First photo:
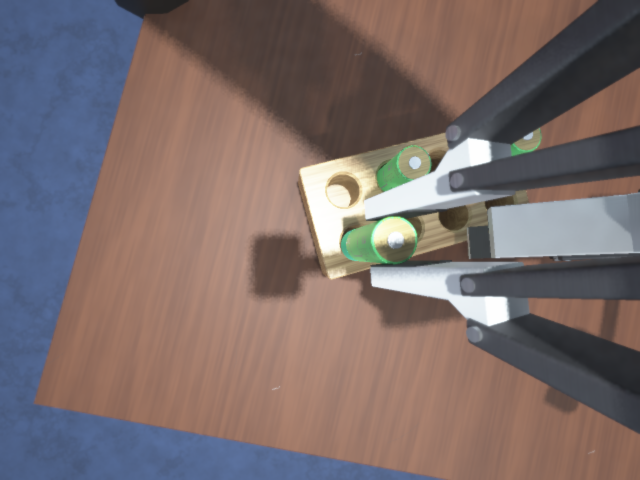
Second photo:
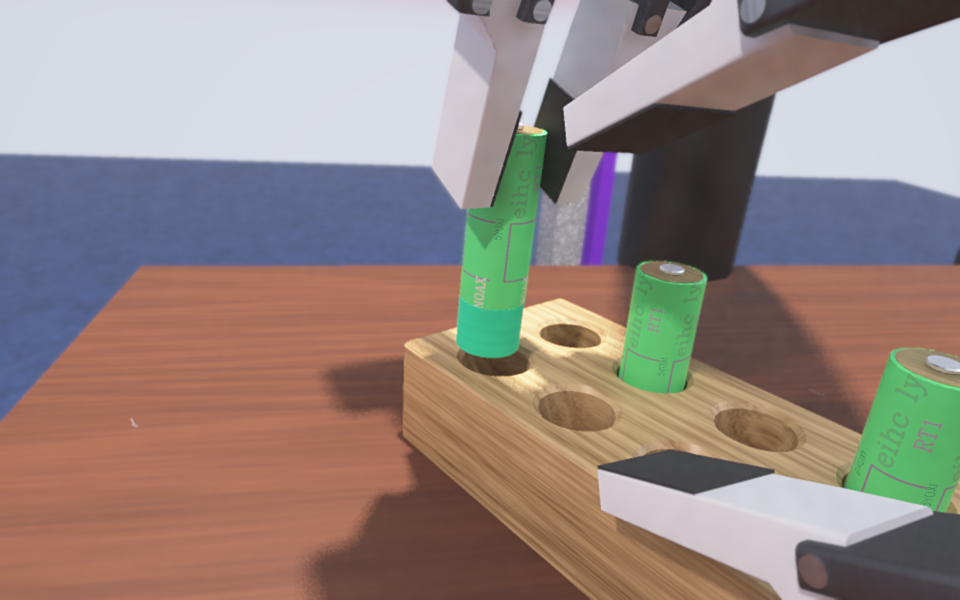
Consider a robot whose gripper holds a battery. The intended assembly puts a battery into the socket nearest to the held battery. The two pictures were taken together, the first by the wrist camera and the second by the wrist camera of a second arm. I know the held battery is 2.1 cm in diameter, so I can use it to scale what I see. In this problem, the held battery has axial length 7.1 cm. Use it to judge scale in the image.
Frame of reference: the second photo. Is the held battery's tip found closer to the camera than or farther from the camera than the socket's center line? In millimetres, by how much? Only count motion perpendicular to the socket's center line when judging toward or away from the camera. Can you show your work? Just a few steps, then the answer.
The second photo: tip at (487, 343), socket at (496, 357)
The first photo: tip at (356, 245), socket at (357, 241)
Let g be the gap along the axis, d the offset away from the second photo's camera, and s the offset to the right in the second photo
s ≈ -3.4 mm
In the second photo it looks 4.3 mm out along the axis: 0.89 g + 0.46 d = 4.3
In the first photo it looks -1.3 mm out along the axis: 0.22 g - 0.82 d + 0.53 s = -1.3
Solving: g = 4.5 mm, d = 0.6 mm
Answer: 0.6 mm farther
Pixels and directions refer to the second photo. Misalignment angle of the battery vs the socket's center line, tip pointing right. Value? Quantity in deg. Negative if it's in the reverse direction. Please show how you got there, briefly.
Tip at (487, 343)
50 mm back along its center line: (503, 195)
If it were straight, that would be at (498, 194)
The difference has a component of 5.2 px right
At about 3.32 px/mm, that's 5.2 / 3.32 = 1.6 mm
Its rear end leans asin(1.6 / 50) = 2° that way, so its tip points left
Answer: -2
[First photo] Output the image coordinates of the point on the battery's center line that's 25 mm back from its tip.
(366, 243)
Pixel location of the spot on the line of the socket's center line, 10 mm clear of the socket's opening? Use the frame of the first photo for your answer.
(361, 241)
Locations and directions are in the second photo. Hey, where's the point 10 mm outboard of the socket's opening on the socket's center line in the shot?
(498, 330)
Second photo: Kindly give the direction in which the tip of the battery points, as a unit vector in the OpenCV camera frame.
[-0.09, 0.92, 0.39]
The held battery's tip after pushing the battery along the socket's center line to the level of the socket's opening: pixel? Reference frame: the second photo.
(486, 355)
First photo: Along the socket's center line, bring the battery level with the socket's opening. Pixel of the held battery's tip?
(354, 245)
